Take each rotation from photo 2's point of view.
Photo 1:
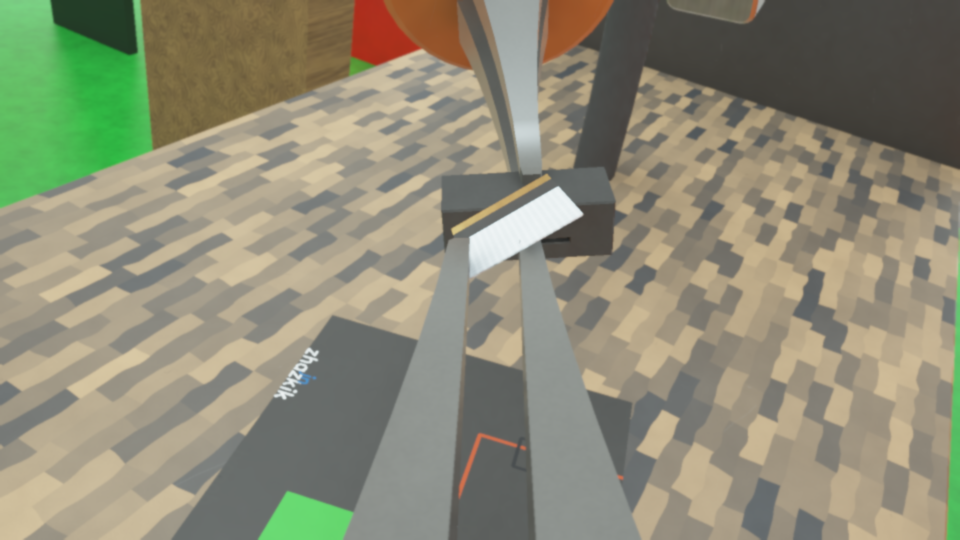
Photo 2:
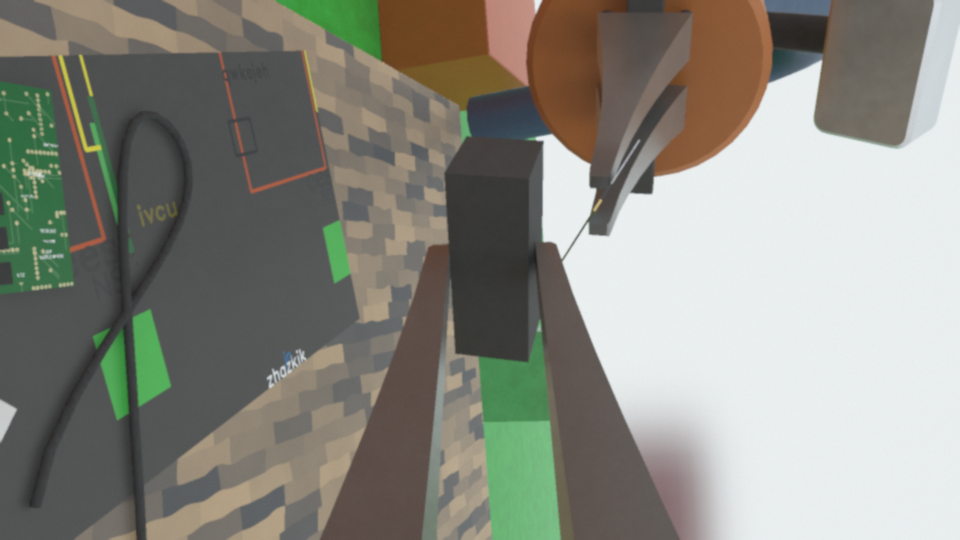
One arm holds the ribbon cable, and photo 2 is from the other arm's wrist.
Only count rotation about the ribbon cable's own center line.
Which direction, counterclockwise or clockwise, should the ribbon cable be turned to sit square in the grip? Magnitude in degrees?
29° counterclockwise

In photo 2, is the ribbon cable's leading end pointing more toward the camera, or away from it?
Toward

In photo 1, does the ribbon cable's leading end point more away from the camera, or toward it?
Away
